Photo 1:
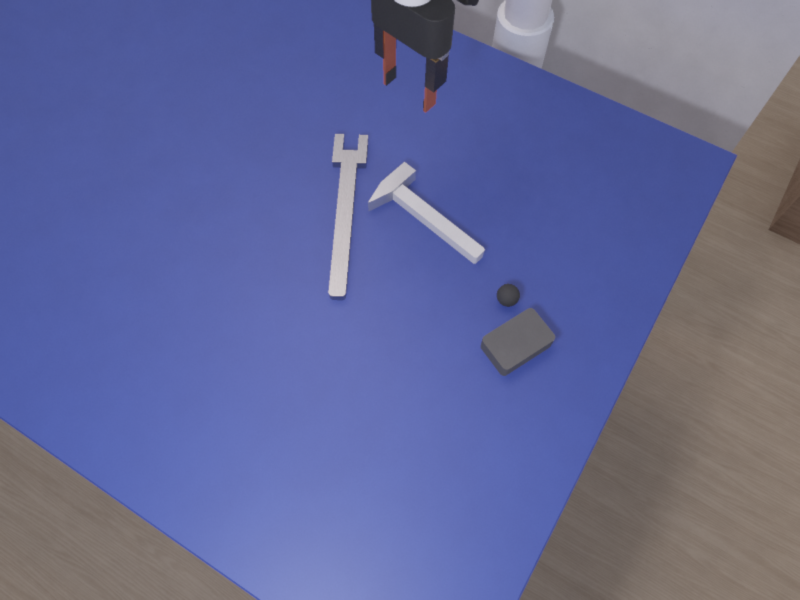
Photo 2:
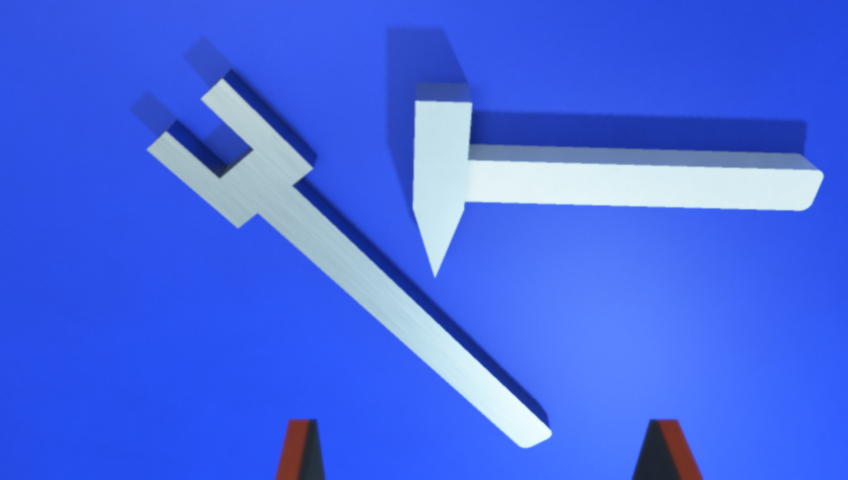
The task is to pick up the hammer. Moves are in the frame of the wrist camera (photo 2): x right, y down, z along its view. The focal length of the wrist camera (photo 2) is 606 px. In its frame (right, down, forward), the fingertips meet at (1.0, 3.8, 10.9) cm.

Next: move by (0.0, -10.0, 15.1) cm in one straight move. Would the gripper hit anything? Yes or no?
Yes
